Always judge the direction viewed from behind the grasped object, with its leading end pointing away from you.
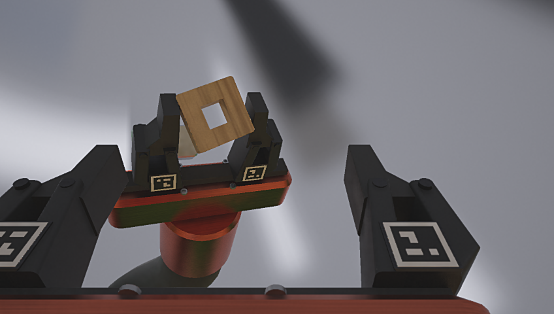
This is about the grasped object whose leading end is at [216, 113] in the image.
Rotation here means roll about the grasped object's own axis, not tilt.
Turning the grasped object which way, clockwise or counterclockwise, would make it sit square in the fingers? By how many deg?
Counterclockwise, 18 deg
